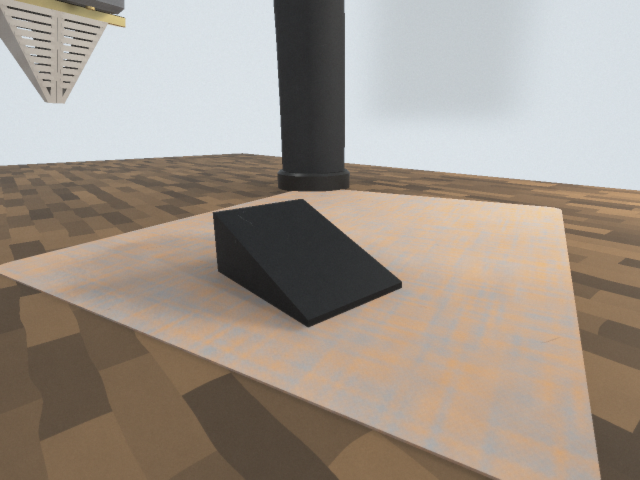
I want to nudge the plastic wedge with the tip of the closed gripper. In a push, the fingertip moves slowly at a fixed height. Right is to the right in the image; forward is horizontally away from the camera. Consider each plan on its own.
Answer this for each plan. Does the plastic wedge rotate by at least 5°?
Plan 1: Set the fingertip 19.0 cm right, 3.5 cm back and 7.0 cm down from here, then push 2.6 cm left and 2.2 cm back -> No
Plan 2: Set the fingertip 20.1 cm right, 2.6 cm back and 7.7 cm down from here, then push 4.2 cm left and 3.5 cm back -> No
